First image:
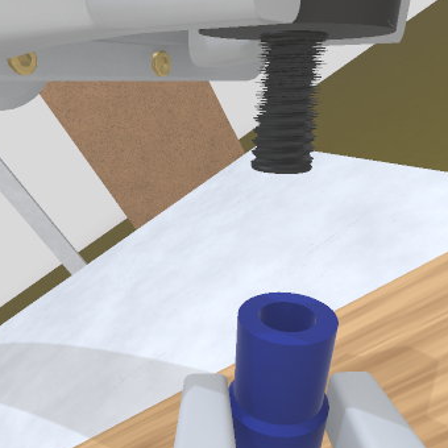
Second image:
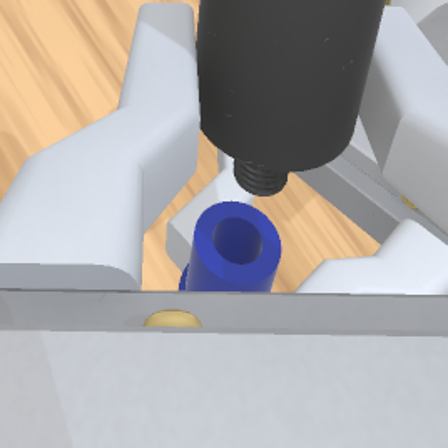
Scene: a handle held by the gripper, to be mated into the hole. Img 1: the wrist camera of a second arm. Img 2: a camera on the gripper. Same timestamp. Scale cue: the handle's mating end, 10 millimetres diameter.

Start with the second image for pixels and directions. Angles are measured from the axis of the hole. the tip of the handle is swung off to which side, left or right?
right
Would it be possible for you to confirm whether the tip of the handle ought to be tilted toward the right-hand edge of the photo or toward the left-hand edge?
It ought to be tilted toward the left-hand edge.
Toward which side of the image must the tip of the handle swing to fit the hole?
Left
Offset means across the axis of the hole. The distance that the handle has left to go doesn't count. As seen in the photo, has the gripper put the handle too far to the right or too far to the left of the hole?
It has put it too far to the right.
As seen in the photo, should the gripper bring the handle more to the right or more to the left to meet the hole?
It should bring it more to the left.
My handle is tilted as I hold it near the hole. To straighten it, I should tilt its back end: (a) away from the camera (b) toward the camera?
a
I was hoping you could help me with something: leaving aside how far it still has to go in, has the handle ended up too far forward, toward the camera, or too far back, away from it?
forward
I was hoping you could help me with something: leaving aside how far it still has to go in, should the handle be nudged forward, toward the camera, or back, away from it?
back
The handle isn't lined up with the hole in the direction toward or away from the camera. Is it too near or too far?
Too near
